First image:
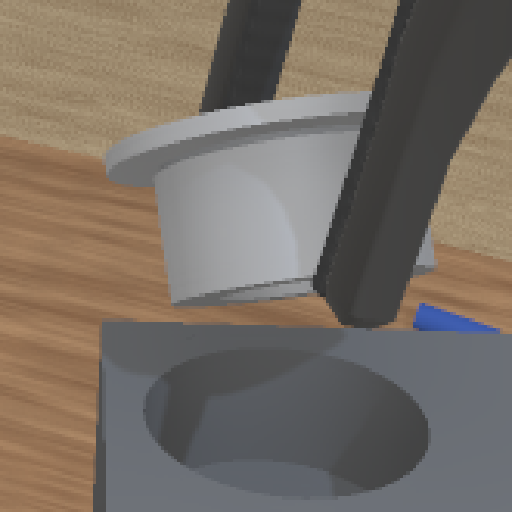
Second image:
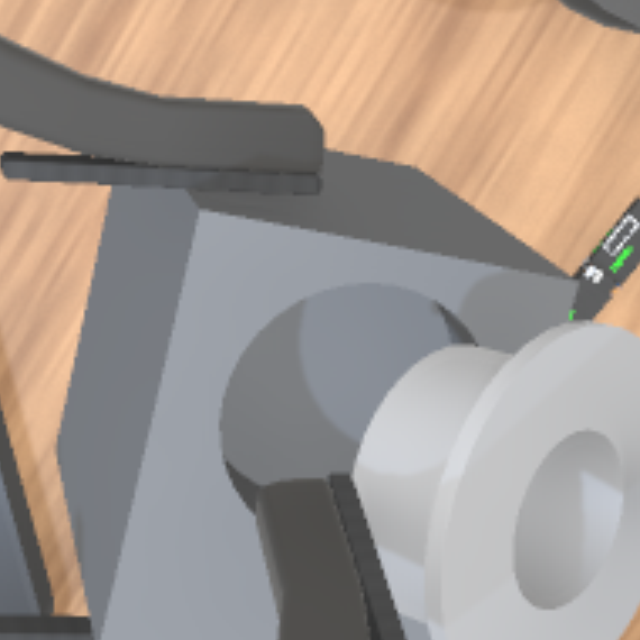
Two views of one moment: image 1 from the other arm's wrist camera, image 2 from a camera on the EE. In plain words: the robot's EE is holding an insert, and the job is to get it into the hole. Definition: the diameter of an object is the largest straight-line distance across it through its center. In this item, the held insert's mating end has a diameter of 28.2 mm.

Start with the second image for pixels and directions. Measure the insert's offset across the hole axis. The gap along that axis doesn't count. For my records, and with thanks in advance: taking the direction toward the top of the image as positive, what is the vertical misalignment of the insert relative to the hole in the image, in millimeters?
-3 mm

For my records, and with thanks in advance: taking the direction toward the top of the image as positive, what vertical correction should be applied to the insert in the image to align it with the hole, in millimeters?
+3 mm

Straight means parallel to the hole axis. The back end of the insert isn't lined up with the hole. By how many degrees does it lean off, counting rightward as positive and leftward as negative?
+32°

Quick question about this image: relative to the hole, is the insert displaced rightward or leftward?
It's displaced rightward.

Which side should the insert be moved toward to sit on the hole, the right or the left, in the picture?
left

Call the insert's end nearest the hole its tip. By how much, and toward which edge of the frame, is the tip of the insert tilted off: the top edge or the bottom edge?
3° toward the bottom edge

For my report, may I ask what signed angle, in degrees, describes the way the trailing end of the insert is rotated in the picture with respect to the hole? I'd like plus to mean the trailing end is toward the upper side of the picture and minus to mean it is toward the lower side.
+3°

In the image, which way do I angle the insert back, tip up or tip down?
Tip up
